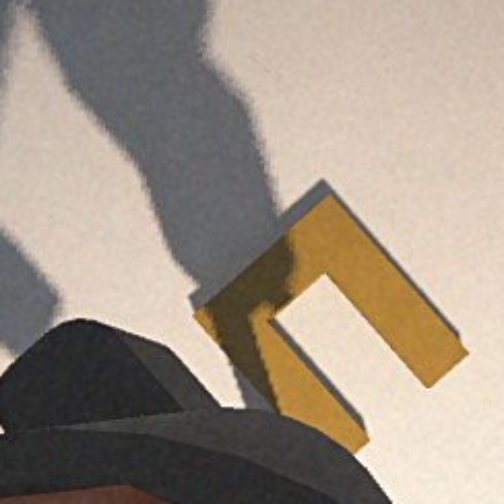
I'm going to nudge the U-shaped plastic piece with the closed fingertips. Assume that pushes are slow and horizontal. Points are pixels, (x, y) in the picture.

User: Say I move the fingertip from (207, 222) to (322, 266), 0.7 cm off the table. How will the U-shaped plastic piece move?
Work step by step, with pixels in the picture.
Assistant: In the picture, it goes mostly right.
The center of mass is at (322, 326).
The push's line passes above the center of mass.
Pushing right, above the center of mass, turns it clockwise.
Answer: It slides, and turns clockwise by about 15° (seen from above).
